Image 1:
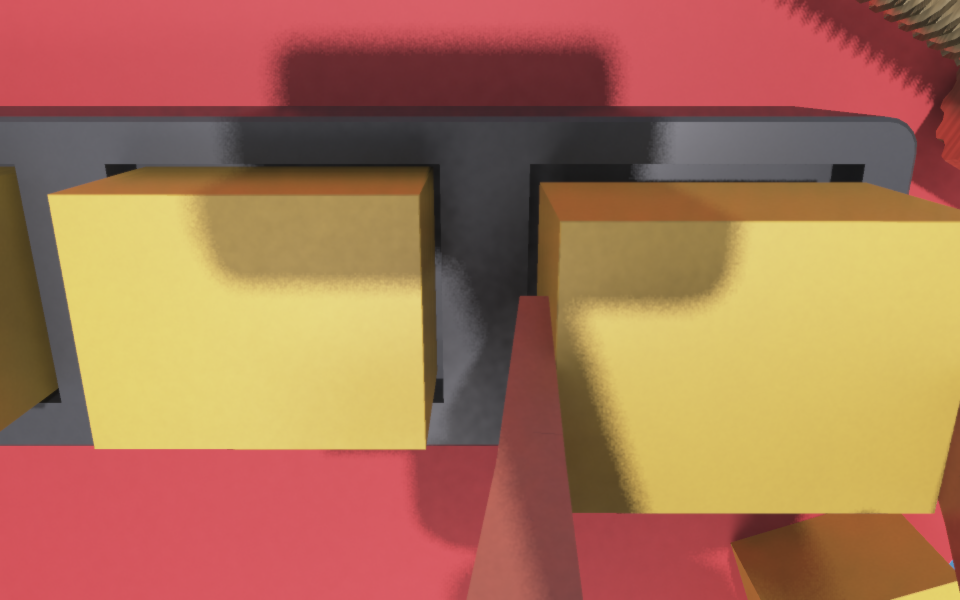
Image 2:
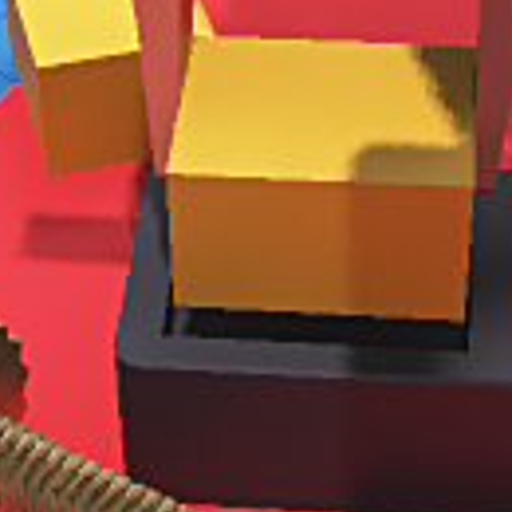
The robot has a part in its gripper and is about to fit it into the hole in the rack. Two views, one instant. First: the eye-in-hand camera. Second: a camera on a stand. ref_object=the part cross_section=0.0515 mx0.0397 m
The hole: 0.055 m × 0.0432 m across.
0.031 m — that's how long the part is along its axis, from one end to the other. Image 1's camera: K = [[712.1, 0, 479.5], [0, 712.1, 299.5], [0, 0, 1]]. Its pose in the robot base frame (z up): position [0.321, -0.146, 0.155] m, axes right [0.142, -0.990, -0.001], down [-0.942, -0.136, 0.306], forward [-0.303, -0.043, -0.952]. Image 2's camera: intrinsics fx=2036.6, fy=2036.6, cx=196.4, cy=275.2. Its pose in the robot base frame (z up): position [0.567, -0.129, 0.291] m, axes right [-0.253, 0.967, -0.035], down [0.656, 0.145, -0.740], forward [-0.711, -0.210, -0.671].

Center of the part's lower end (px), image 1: x=691, y=302
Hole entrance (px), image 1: x=685, y=289
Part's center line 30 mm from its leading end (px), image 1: x=758, y=375
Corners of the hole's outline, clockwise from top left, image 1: x=529, y=163, x=865, y=163, x=826, y=403, x=524, y=403
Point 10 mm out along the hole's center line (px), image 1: x=703, y=308
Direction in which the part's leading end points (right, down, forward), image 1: [0.00, -0.31, 0.95]
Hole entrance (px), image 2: x=322, y=263
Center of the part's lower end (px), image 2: x=325, y=240
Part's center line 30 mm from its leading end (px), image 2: x=326, y=110
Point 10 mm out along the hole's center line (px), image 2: x=322, y=222
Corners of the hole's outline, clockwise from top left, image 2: x=188, y=182, x=472, y=195, x=469, y=352, x=161, y=335
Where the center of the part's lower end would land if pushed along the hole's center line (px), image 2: x=325, y=261
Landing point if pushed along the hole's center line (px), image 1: x=682, y=292

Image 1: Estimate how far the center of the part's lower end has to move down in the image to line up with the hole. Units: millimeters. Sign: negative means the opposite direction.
0

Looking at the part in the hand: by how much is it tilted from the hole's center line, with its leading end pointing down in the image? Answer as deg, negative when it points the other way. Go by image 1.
0

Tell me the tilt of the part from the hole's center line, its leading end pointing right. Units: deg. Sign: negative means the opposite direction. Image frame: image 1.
0

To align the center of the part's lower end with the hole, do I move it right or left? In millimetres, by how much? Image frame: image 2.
Left, 1 mm
